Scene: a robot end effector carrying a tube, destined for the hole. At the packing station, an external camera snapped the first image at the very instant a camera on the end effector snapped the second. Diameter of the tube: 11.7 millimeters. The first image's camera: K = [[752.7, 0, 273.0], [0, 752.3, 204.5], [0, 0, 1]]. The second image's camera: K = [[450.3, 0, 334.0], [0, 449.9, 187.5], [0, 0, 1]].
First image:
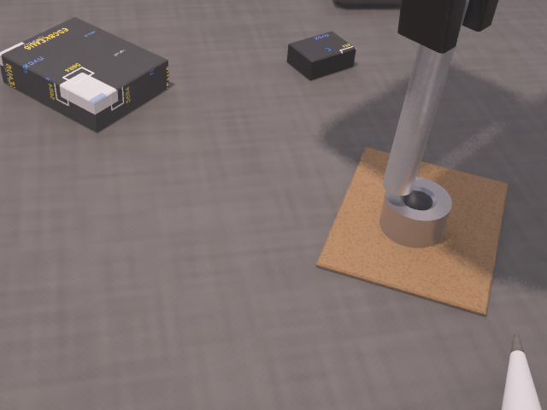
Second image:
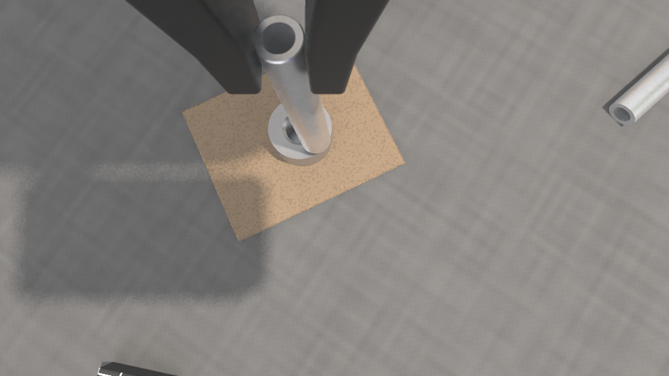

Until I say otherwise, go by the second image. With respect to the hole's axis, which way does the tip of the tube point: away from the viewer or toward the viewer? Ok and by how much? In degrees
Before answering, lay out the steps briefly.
If it were straight, the tube would be seen about 16° from end-on
It's seen about 17° from end-on
Its back end leans 17 - 16 = 1° away from the viewer, so its tip points toward the viewer
Answer: 1 degree toward
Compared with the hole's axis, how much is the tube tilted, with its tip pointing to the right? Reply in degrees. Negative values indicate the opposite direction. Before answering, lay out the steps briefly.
Tip at (315, 138)
50 mm back along its center line: (297, 89)
If it were straight, that would be at (304, 91)
The difference has a component of 6.0 px to the left
At about 3.57 px/mm, that's 6.0 / 3.57 = 1.7 mm
Its back end leans asin(1.7 / 50) = 2° that way, so its tip points to the right
Answer: 2
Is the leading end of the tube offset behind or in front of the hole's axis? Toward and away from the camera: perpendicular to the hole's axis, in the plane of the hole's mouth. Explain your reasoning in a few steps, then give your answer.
The second image: tip at (315, 138), hole at (299, 127)
The first image: tip at (397, 185), hole at (418, 198)
Let g be the gap along the axis, d the offset away from the second image's camera, and s the offset to the right in the second image
s ≈ 4.8 mm
In the second image it looks -6.1 mm out along the axis: 0.3 g + 0.95 d - 0.04 s = -6.1
In the first image it looks 2.5 mm out along the axis: 0.78 g - 0.11 d - 0.62 s = 2.5
Solving: g = 5.9 mm, d = -8.1 mm
Answer: in front
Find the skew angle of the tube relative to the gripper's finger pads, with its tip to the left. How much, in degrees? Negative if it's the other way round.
-4
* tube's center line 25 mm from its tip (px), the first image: (412, 132)
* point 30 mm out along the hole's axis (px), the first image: (434, 135)
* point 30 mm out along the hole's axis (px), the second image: (291, 102)
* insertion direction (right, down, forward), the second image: [0.02, 0.16, 0.99]
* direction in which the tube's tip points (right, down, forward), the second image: [0.06, 0.17, 0.98]
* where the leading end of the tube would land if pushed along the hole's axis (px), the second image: (316, 142)
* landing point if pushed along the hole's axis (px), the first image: (394, 197)
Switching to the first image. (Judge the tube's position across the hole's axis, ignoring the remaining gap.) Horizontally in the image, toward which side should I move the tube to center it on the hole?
The right.
